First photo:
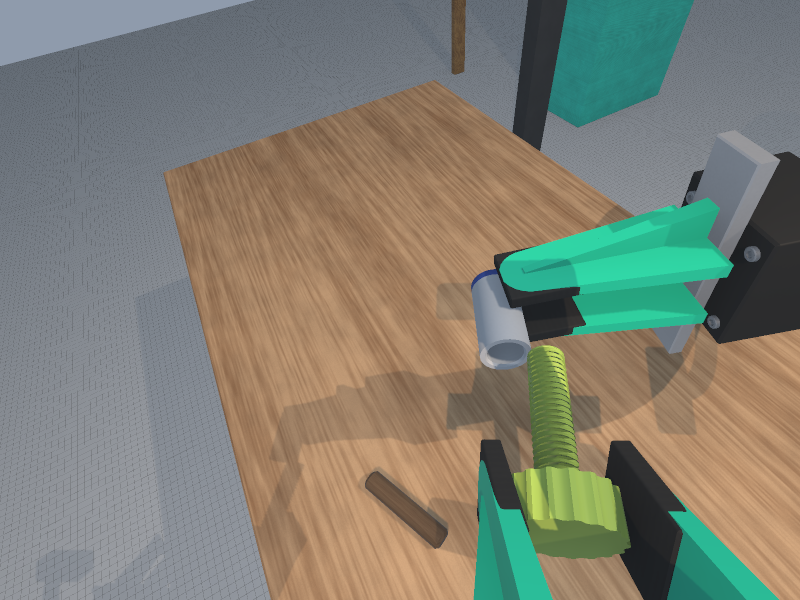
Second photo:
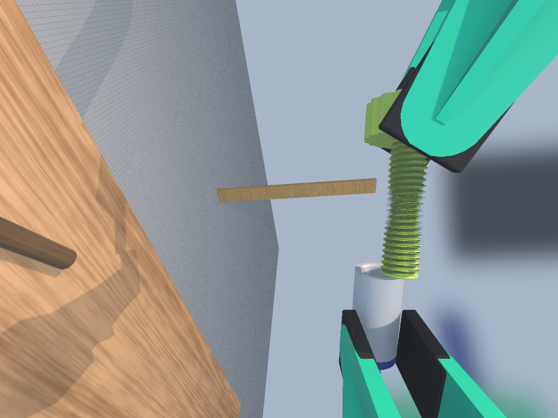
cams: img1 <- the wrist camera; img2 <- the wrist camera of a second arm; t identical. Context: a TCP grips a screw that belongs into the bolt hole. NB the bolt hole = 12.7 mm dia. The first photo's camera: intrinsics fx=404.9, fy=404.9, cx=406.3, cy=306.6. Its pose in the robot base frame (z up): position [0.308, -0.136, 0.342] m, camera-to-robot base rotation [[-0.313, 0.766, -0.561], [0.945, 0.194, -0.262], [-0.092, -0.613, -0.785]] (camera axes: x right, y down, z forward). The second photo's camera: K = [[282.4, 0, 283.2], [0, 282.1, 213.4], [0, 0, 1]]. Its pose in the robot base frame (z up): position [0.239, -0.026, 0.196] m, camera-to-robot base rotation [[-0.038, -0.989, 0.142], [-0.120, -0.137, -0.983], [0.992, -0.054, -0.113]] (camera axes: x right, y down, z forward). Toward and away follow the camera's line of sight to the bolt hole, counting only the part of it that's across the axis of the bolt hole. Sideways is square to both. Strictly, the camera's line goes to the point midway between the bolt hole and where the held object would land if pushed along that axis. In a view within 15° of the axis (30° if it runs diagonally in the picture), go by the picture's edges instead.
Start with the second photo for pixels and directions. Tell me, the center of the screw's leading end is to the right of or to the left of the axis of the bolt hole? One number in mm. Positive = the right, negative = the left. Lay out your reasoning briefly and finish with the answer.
Tip at [398, 275], bolt hole at [379, 270]
Gap along the axis ≈ 3.3 mm
Pushed straight in, it lands at [397, 284]
Its miss has a component of 20.0 px to the right
Scale that way ≈ 3.03 px/mm
Offset = 20.0 / 3.03 = 6.6 mm
Final answer: +6.6
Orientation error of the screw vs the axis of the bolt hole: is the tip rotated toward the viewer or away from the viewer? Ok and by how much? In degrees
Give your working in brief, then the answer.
If it were straight, the screw would be seen about 70° from end-on
It's seen about 78° from end-on
Its back end leans 78 - 70 = 8° away from the viewer, so its tip points toward the viewer
Final answer: 8° toward
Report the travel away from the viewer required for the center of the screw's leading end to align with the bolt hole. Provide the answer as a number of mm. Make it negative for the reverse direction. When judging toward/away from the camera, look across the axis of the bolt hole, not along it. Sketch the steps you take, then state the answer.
The second photo: tip at [398, 275], bolt hole at [379, 270]
The first photo: tip at [545, 355], bolt hole at [505, 355]
Let g be the gap along the axis, d the offset away from the second photo's camera, and s the offset to the right in the second photo
s ≈ 6.6 mm
In the second photo it looks -0.6 mm out along the axis: 0.94 g + 0.34 d - 0.01 s = -0.6
In the first photo it looks 12.6 mm across the axis (right is positive): -0.89 d + 0.45 s = 12.6
Solving: g = 3.3 mm, d = -10.8 mm
Final answer: +10.8
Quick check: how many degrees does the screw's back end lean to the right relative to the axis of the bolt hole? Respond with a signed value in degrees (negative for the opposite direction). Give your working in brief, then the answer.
Tip at [398, 275]
30 mm back along its center line: [406, 184]
If it were straight, that would be at [407, 184]
The difference has a component of 0.9 px to the left
At about 3.4 px/mm, that's 0.9 / 3.4 = 0.3 mm
Its back end leans asin(0.3 / 30) = 1° that way, so its tip points to the right
Final answer: -1
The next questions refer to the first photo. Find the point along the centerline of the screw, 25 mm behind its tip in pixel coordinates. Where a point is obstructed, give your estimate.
[551, 423]
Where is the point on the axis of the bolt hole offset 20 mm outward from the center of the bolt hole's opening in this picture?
[515, 406]
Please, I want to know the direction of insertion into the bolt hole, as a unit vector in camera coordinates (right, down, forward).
[0.02, -0.73, 0.68]
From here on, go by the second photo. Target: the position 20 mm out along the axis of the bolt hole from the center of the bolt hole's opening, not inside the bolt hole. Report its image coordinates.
[383, 218]
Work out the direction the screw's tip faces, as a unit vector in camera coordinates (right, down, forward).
[-0.06, 1.00, 0.04]
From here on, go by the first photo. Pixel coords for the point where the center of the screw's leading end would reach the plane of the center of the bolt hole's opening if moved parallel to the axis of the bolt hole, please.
[543, 347]
